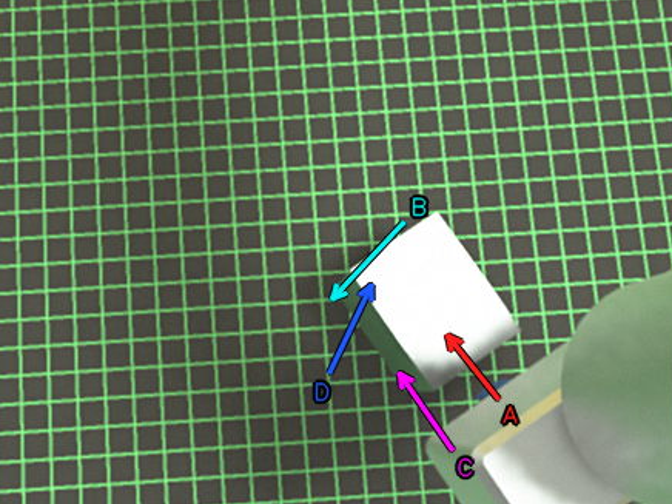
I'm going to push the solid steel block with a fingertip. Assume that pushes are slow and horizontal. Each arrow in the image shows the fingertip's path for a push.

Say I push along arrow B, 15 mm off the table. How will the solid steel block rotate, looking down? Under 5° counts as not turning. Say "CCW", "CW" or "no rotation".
CCW
